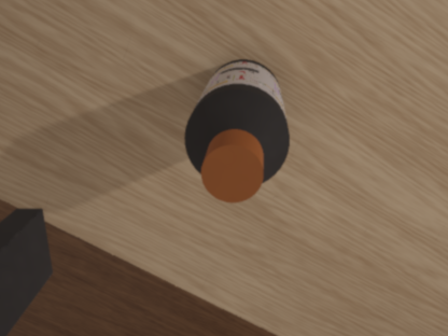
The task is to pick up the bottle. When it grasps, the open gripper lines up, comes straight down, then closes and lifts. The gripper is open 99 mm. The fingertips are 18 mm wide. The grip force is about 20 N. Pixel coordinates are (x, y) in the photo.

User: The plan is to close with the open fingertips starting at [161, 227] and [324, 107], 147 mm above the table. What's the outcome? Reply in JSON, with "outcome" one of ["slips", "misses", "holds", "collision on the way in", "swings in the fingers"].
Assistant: {"outcome": "holds"}
